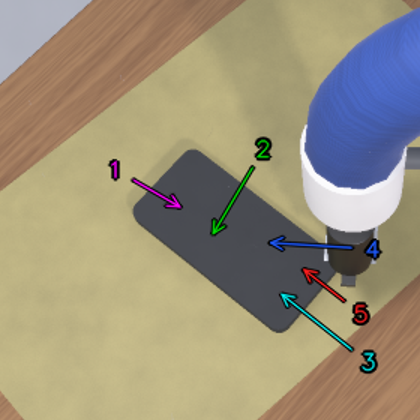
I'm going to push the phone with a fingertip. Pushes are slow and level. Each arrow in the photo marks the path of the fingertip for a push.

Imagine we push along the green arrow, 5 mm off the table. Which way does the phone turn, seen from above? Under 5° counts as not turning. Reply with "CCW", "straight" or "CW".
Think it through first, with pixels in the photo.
The push goes from [252, 167] to [213, 233].
In the photo, it goes mostly down.
The center of mass is at [234, 238].
The push's line passes left of the center of mass.
Pushing down, left of the center of mass, turns it counterclockwise.
Answer: CCW
